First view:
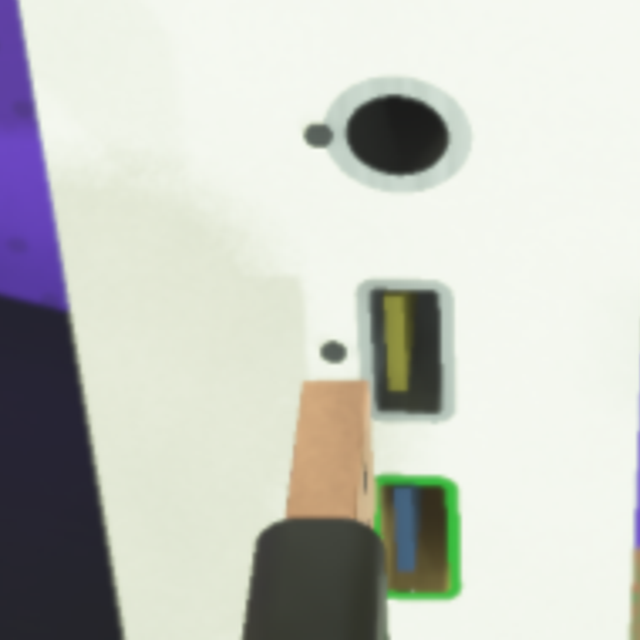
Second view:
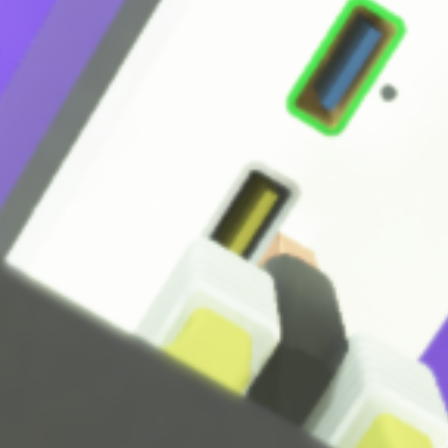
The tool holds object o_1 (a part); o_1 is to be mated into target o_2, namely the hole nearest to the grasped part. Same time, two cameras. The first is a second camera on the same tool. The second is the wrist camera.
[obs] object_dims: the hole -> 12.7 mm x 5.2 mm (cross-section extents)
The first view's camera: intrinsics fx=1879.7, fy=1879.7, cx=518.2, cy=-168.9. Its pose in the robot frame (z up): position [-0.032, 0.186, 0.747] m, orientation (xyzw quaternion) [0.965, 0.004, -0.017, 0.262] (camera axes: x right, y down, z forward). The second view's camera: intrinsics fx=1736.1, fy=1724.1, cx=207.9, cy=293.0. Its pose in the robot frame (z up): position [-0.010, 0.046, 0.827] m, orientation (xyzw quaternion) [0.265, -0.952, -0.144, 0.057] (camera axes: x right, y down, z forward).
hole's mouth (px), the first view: [406, 352]
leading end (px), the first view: [339, 439]
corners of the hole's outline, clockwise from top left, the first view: [368, 287], [439, 289], [443, 413], [375, 412]
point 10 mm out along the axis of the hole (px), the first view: [394, 460]
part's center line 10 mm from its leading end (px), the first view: [327, 562]
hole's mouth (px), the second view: [242, 227]
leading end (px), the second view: [266, 288]
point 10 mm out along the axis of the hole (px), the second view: [247, 253]
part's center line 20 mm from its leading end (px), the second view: [273, 350]
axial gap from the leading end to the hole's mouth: 10 mm
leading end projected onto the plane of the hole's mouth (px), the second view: [260, 260]
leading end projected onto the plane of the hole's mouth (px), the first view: [356, 330]
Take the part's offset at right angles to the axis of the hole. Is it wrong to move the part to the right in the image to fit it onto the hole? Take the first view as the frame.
No
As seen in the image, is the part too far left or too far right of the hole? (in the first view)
Too far left
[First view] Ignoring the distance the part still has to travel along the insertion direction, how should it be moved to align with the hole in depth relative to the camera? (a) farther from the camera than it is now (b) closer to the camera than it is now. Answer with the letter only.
a
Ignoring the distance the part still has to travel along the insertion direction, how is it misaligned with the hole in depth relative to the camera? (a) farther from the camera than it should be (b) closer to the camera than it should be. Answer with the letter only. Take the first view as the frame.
b
